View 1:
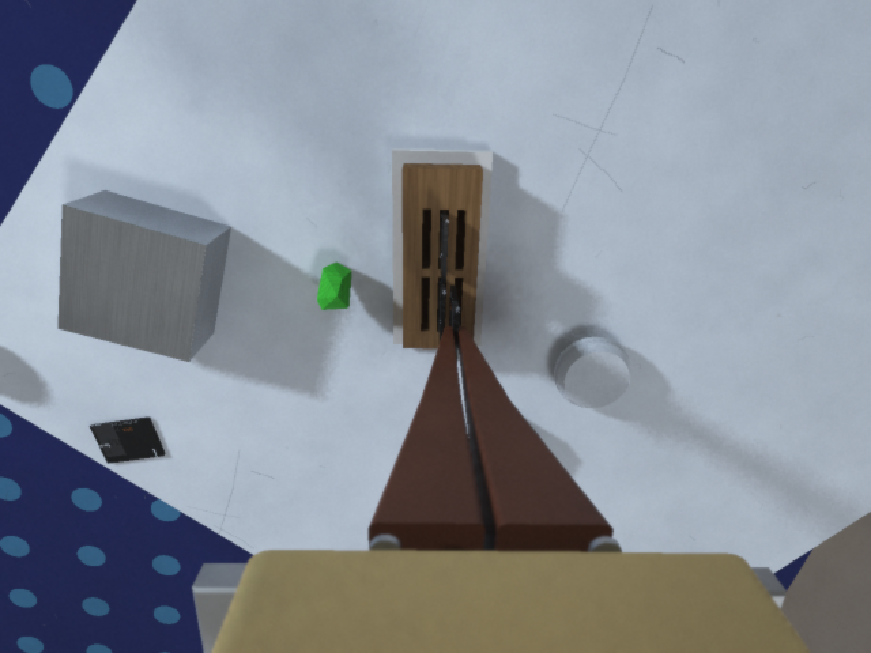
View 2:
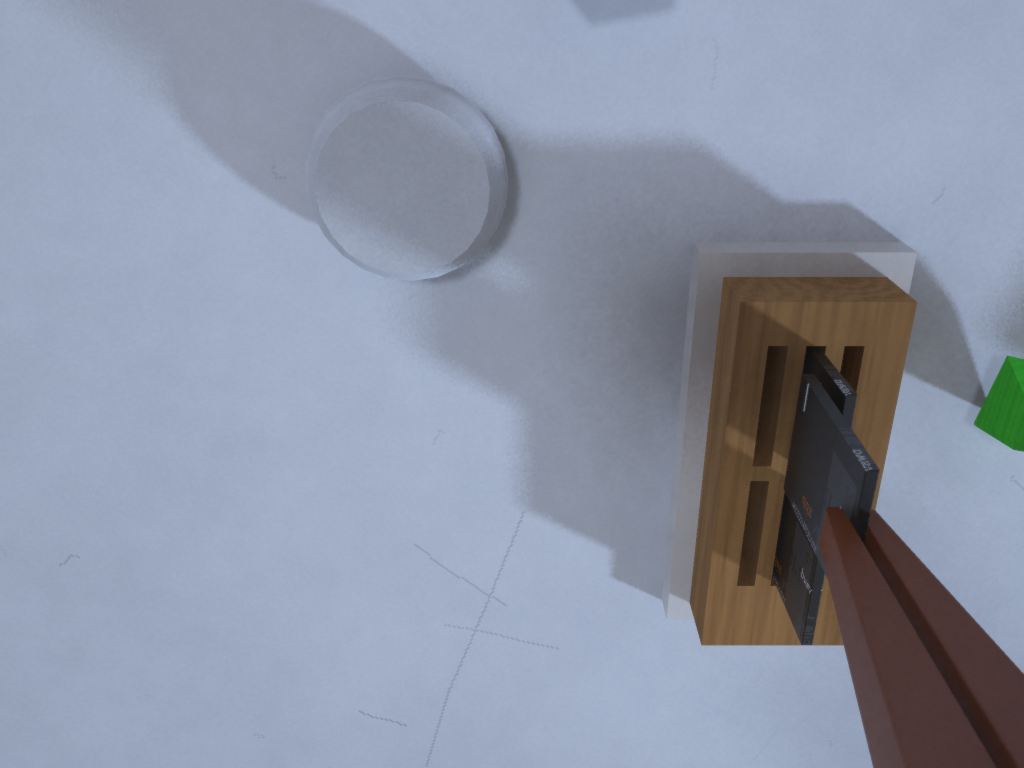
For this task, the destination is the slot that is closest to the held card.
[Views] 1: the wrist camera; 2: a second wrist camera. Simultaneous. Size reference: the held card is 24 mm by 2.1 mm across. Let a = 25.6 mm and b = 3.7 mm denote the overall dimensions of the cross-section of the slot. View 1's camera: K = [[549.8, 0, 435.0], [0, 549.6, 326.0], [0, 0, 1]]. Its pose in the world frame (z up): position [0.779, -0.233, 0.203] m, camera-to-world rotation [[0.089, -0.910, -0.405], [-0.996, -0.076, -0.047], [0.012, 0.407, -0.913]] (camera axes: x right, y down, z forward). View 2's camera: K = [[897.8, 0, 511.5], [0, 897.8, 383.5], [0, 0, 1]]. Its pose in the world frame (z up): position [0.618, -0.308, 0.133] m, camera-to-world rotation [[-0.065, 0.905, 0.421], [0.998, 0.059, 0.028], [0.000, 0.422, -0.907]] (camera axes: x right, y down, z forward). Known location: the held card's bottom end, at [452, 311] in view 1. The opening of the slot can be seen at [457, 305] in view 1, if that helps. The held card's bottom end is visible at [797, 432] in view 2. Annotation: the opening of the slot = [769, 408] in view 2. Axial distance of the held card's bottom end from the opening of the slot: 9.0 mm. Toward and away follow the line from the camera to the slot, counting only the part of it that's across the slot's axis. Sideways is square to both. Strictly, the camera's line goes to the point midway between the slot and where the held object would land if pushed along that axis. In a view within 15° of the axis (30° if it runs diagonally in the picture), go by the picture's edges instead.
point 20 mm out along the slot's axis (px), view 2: [800, 460]
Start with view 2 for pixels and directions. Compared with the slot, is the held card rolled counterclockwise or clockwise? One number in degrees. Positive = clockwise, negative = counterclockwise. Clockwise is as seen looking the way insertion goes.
0.0
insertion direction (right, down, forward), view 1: [-0.01, -0.41, 0.91]
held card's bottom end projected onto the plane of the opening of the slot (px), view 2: [784, 410]
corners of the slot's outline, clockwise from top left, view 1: [454, 277], [463, 277], [460, 332], [452, 331]
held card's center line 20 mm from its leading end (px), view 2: [833, 494]
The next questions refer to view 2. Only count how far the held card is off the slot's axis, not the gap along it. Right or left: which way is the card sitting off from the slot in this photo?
right
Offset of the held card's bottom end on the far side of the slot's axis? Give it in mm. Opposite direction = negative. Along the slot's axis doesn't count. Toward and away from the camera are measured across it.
2.0
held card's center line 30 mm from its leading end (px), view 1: [455, 340]
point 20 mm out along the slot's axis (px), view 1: [460, 323]
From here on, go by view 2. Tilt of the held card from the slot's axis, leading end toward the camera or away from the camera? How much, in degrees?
toward, 1.4°
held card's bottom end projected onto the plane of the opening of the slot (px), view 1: [451, 304]
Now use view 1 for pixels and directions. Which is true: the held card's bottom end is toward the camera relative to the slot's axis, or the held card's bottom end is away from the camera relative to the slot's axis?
toward
